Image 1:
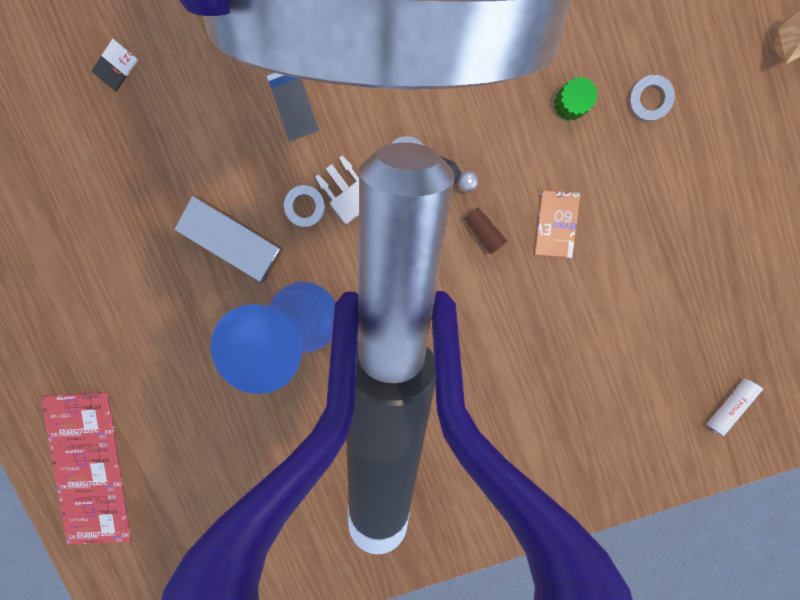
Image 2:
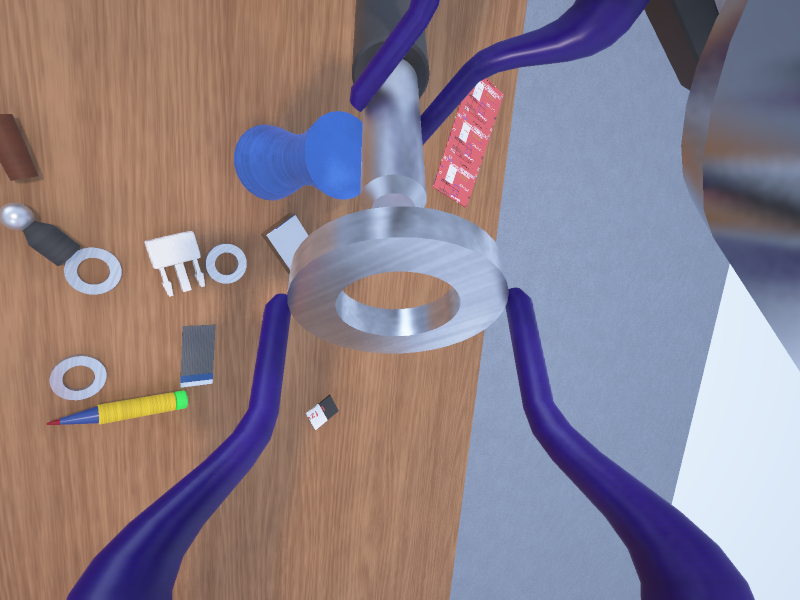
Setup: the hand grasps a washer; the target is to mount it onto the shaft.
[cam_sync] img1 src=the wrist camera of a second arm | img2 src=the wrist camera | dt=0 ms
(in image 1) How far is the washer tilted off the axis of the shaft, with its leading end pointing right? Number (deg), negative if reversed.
0
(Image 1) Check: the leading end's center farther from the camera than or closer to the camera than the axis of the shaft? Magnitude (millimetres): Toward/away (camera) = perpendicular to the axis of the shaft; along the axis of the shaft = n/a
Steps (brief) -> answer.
Image 1: leading end at (385, 34), shaft at (408, 155)
Image 2: leading end at (397, 278), shaft at (393, 209)
Let g be the gap along the axis, d the offset away from image 1's camera, and s the offset to the right in image 1
s ≈ -3.2 mm
In image 1 it looks 11.3 mm out along the axis: 0.91 g + 0.41 d + 0.01 s = 11.3
In image 2 it looks 0.3 mm across the axis (right is positive): -0.72 d - 0.69 s = 0.3
Solving: g = 11.3 mm, d = 2.6 mm
Answer: 2.6 mm farther
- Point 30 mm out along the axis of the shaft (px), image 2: (397, 379)
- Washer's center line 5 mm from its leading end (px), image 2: (397, 305)
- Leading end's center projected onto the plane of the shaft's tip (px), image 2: (395, 226)
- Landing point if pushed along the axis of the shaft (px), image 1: (381, 144)
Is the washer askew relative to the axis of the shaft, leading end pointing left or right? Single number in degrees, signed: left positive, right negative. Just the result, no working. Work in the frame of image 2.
0
